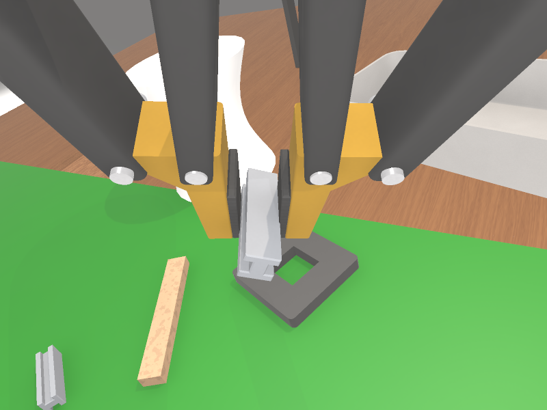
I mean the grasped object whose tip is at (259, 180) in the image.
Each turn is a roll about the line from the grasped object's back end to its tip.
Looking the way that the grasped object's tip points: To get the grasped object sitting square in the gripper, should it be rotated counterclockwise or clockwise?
counterclockwise
